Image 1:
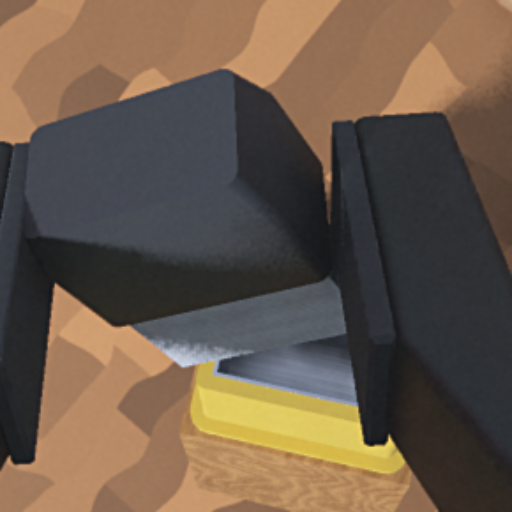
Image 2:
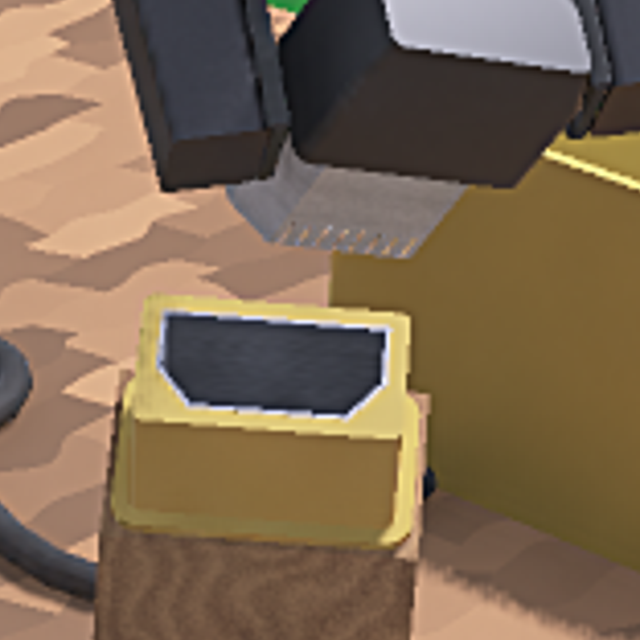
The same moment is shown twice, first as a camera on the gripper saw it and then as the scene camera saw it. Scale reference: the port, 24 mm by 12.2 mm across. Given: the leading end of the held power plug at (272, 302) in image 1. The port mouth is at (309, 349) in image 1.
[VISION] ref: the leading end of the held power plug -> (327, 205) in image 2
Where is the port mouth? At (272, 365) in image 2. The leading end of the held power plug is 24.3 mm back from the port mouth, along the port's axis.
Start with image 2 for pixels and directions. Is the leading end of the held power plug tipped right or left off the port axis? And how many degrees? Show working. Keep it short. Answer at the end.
Leading end at (327, 205)
30 mm back along its center line: (457, 38)
If it were straight, that would be at (340, 11)
The difference has a component of 119.0 px right
At about 10.09 px/mm, that's 119.0 / 10.09 = 11.8 mm
Its back end leans asin(11.8 / 30) = 23° that way, so its leading end points left
Answer: left, 23°

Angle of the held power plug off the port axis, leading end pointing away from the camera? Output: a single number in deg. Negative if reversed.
1

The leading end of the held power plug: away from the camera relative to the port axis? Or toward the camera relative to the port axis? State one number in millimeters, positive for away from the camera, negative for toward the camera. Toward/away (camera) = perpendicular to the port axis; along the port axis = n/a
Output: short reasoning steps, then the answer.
Image 2: leading end at (327, 205), port at (272, 365)
Image 1: leading end at (272, 302), port at (309, 349)
Let g be the gap along the axis, d the offset away from image 2's camera, and s the offset to the right in image 2
s ≈ 4.8 mm
In image 2 it looks 17.1 mm out along the axis: 0.61 g + 0.79 d - 0.01 s = 17.1
In image 1 it looks 4.9 mm out along the axis: 0.3 g - 0.95 d + 0.07 s = 4.9
Solving: g = 24.4 mm, d = 2.9 mm
Answer: 2.9

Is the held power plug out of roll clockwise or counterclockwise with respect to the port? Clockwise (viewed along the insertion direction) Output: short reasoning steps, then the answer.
Across its leading end, its midline runs from (225, 192) to (426, 216)
Matched to the port, that would run from (223, 167) to (428, 241)
So it's rolled about 16° counterclockwise
Answer: counterclockwise
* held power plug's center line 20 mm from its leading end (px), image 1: (198, 227)
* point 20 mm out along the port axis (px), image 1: (314, 299)
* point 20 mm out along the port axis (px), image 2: (278, 249)
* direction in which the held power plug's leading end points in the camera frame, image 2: [-0.51, 0.53, 0.67]
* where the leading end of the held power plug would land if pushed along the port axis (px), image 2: (317, 347)
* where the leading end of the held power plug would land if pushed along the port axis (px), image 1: (272, 362)
